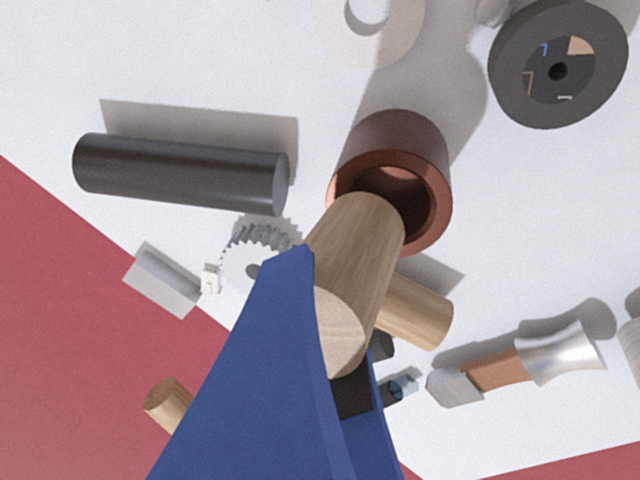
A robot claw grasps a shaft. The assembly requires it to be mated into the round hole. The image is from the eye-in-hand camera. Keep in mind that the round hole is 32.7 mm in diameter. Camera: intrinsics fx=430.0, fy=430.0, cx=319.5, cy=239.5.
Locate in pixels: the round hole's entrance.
(387, 208)

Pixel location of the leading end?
(362, 230)

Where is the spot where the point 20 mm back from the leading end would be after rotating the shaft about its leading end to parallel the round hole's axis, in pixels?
(355, 264)

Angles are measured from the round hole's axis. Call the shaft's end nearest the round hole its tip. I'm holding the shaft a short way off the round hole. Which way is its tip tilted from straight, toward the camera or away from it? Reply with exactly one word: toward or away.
away

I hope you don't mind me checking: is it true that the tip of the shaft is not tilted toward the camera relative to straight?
Yes

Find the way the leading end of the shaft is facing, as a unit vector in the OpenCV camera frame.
[0.32, -0.46, 0.83]

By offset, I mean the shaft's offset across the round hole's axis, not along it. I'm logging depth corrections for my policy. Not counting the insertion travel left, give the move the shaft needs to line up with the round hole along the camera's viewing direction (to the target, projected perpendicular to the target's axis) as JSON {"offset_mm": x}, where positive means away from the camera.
{"offset_mm": -4.0}

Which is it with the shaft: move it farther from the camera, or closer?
Move it closer to the camera, 4.0 mm.

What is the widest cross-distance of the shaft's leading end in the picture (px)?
83 px

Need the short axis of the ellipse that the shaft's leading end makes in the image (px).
72 px

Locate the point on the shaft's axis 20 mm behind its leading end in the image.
(348, 257)

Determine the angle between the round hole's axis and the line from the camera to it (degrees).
31°

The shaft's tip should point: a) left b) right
a

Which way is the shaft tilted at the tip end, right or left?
Right

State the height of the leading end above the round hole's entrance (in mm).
11.9 mm

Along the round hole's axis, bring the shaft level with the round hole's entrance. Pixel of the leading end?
(366, 213)

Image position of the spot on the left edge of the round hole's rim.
(345, 201)
